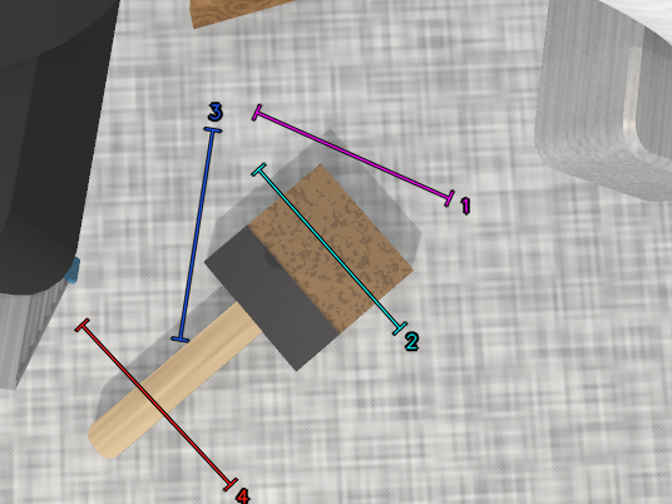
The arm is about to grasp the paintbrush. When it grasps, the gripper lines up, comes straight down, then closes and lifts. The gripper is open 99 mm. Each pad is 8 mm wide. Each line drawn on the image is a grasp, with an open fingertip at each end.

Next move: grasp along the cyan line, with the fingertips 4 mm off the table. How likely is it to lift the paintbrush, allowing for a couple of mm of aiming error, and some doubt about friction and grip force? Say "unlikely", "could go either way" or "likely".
likely
